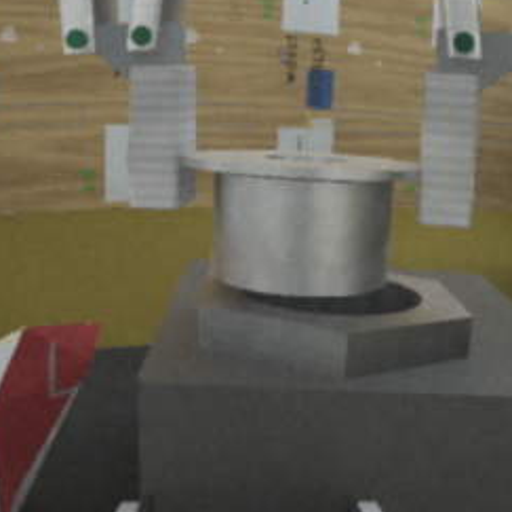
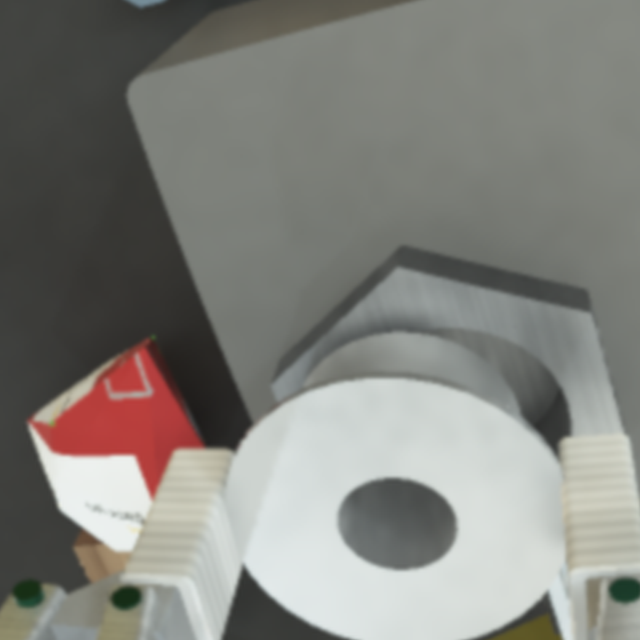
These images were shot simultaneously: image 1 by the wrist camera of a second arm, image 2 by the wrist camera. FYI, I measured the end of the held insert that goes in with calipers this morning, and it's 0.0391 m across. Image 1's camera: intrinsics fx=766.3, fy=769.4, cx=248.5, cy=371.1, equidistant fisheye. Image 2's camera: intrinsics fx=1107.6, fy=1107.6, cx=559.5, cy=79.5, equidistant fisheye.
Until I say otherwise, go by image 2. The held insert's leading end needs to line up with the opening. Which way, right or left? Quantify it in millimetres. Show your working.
Leading end at [408, 431], opening at [454, 430]
Gap along the axis ≈ 2.5 mm
Pushed straight in, it lands at [409, 423]
Its miss has a component of 45.5 px left
Scale that way ≈ 5.8 px/mm
Offset = 45.5 / 5.8 = 7.8 mm
=> 7.8 mm right
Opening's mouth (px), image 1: [331, 290]
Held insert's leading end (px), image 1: [298, 275]
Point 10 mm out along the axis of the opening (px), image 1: [334, 246]
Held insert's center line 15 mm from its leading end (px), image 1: [302, 208]
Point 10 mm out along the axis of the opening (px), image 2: [452, 463]
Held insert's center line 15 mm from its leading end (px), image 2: [402, 483]
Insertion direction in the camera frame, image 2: [-0.05, -0.27, 0.96]
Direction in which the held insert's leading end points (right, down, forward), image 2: [-0.06, -0.27, 0.96]
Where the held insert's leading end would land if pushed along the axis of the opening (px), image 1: [298, 286]
